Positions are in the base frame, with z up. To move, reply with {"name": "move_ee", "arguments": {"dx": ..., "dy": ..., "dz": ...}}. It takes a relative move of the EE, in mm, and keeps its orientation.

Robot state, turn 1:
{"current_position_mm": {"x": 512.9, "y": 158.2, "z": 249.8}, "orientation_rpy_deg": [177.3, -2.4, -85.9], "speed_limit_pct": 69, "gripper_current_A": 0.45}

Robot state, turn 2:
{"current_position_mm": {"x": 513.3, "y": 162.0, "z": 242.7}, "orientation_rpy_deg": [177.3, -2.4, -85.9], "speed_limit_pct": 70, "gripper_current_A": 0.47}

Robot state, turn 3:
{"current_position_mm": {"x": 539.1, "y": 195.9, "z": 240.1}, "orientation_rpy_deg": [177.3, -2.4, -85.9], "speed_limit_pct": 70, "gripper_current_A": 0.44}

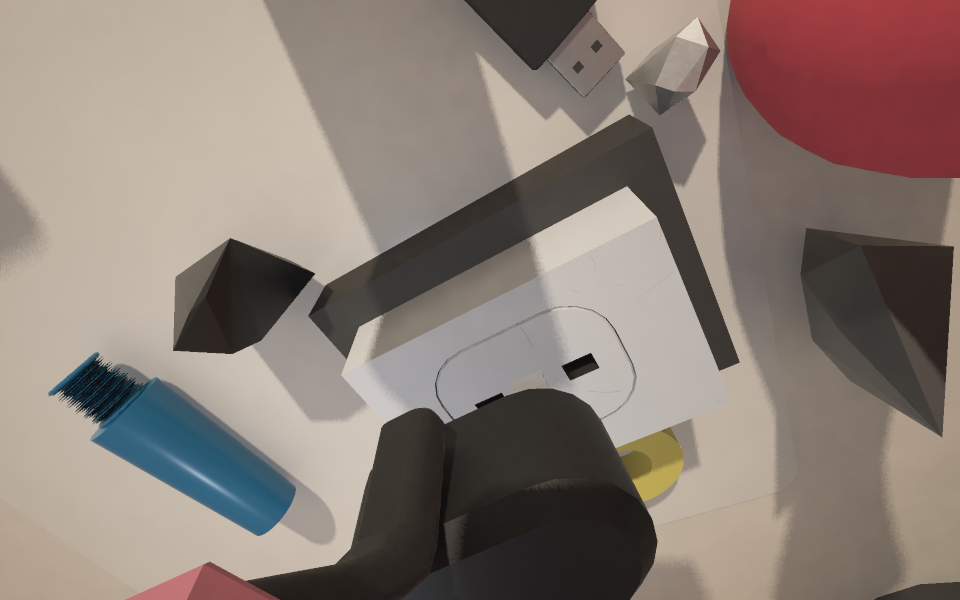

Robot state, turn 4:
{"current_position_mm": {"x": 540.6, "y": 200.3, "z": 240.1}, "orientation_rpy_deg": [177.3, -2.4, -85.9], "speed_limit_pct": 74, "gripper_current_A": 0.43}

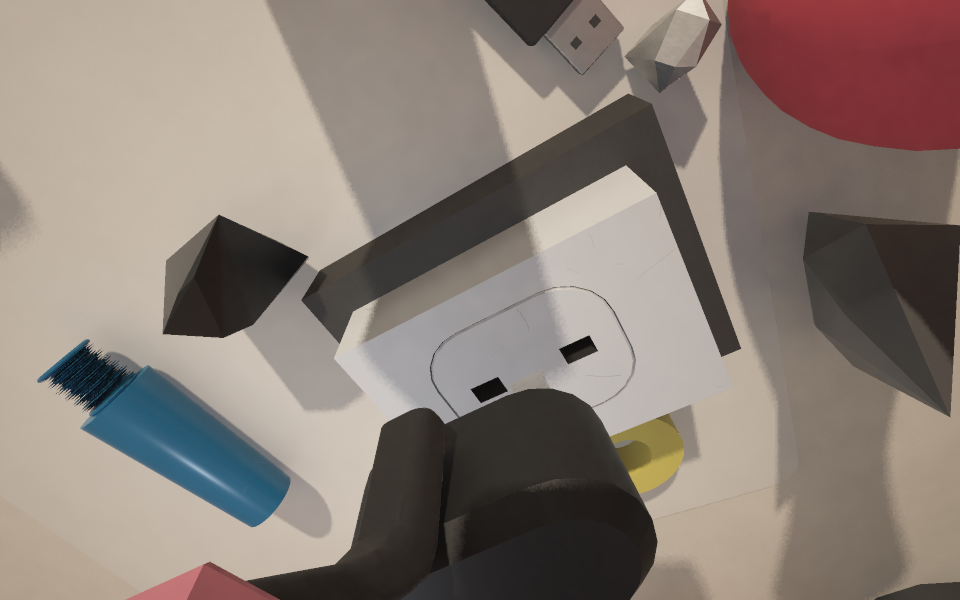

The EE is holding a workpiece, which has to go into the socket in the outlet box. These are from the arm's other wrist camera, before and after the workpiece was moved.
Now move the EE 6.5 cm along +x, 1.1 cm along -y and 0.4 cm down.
{"name": "move_ee", "arguments": {"dx": 65.0, "dy": -11.0, "dz": -4.0}}
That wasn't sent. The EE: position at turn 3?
{"x": 539.1, "y": 195.9, "z": 240.1}
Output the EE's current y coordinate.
200.3
